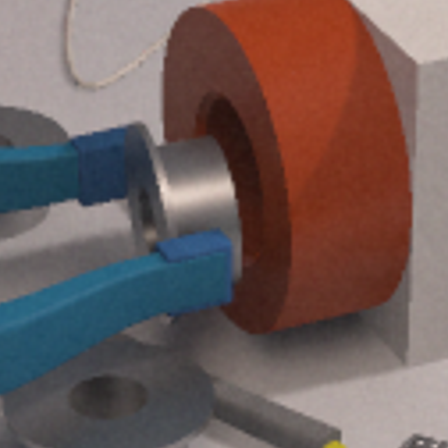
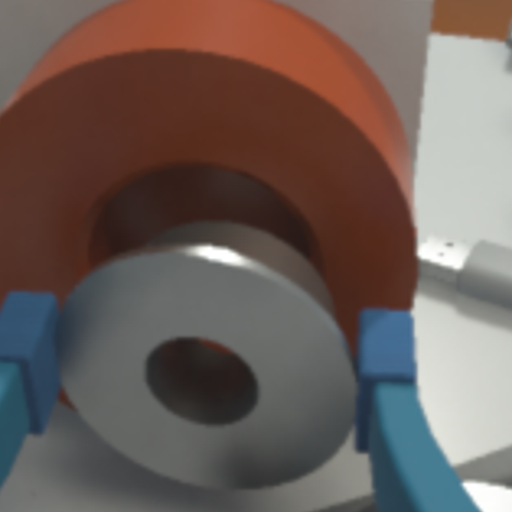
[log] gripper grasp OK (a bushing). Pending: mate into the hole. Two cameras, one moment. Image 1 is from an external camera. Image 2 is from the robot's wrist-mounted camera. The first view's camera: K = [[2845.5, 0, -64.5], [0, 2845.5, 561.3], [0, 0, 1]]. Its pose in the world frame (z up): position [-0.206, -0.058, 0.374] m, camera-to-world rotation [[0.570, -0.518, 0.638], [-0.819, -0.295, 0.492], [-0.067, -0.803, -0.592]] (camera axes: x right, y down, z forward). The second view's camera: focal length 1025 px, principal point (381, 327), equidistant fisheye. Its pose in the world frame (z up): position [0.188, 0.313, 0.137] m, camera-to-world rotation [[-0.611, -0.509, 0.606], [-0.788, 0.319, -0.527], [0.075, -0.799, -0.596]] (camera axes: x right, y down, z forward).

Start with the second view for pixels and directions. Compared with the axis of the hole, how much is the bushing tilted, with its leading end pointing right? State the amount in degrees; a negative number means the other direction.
7.4

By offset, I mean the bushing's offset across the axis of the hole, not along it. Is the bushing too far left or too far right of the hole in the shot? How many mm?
Right, 6.4 mm

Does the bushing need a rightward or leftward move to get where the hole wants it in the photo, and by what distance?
Leftward, 6.4 mm

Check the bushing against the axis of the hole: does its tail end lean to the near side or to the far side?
far side

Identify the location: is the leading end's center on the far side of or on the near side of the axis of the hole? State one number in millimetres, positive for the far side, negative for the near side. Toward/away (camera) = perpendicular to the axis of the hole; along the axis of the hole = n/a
3.6

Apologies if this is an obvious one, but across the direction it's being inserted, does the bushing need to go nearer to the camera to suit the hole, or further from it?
nearer
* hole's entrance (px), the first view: (228, 179)
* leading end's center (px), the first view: (222, 210)
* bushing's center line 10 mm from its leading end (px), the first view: (181, 218)
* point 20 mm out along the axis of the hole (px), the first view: (150, 196)
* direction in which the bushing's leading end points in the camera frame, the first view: [0.98, -0.19, 0.08]
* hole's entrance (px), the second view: (197, 273)
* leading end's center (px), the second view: (229, 311)
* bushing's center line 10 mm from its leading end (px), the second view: (214, 350)
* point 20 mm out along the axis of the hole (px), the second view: (180, 346)
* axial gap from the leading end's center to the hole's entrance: 4.0 mm
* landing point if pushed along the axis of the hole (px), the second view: (231, 297)
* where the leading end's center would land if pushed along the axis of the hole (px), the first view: (237, 207)
